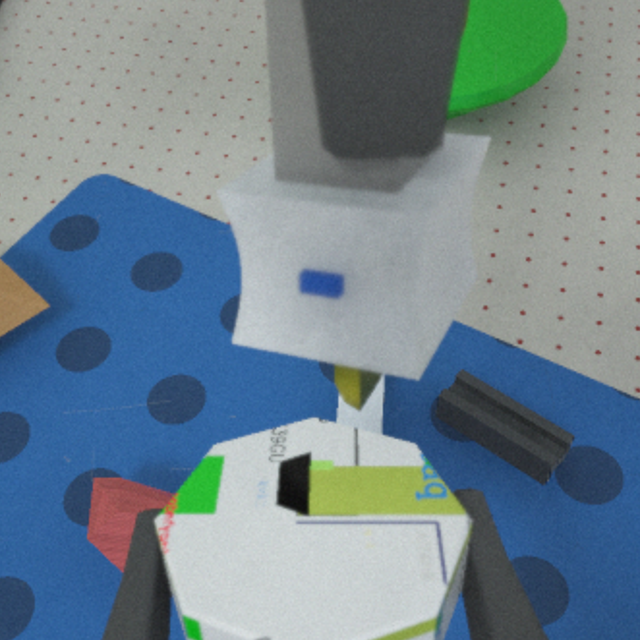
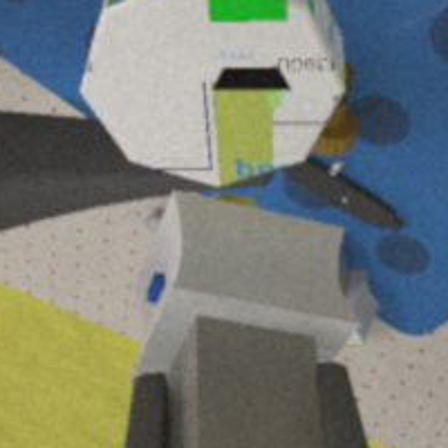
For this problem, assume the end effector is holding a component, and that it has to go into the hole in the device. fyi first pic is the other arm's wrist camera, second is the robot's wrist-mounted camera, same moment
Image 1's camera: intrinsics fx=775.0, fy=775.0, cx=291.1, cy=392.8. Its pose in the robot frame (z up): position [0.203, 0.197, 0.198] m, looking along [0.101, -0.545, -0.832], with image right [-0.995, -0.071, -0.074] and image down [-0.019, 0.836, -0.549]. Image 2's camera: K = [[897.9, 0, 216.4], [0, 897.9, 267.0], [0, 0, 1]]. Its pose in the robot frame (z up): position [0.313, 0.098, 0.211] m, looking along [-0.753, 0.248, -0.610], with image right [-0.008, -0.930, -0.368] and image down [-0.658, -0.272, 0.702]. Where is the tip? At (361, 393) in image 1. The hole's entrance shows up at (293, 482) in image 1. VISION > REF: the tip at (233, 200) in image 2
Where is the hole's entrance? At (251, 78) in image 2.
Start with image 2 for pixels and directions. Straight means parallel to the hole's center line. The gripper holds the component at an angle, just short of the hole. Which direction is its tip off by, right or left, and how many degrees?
Left, 5 degrees
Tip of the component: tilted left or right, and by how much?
Left by 5°
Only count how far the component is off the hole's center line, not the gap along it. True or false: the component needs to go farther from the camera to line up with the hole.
False
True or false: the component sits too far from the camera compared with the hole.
True
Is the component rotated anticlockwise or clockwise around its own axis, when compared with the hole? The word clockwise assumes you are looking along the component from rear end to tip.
Clockwise
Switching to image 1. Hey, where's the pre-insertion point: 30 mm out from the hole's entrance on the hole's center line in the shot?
(283, 324)
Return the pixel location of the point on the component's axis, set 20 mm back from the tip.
(362, 260)
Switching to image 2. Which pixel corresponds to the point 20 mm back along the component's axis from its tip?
(237, 290)
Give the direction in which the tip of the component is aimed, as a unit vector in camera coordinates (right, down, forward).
[-0.02, -0.75, 0.66]
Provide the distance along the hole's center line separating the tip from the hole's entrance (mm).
20.2
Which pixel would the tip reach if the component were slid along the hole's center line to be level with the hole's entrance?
(238, 124)
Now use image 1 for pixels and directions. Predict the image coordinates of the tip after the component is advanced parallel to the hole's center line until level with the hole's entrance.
(360, 494)
